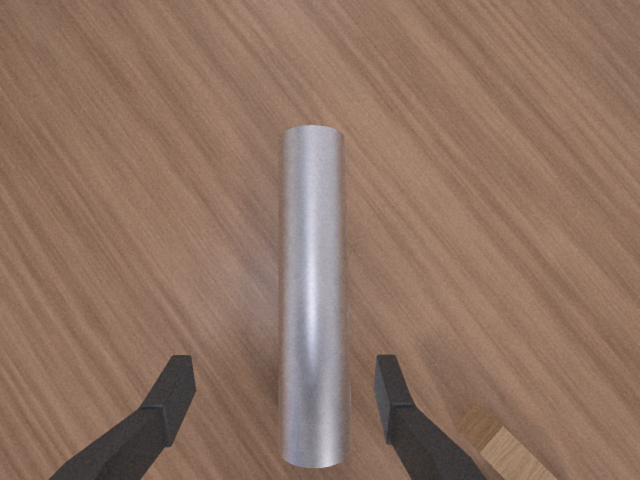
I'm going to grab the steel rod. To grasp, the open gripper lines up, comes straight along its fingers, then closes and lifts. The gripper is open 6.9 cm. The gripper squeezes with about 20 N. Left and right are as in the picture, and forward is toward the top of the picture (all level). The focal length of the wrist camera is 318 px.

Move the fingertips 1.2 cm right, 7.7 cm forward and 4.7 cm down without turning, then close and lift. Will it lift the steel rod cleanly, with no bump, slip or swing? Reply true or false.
false

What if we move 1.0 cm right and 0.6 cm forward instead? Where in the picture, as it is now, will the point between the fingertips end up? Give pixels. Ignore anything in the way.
(311, 356)

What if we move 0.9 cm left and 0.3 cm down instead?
(261, 370)

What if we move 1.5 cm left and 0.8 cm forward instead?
(246, 352)

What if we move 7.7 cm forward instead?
(287, 179)

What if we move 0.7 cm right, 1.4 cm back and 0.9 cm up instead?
(301, 423)

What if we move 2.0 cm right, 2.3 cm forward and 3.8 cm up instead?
(347, 329)
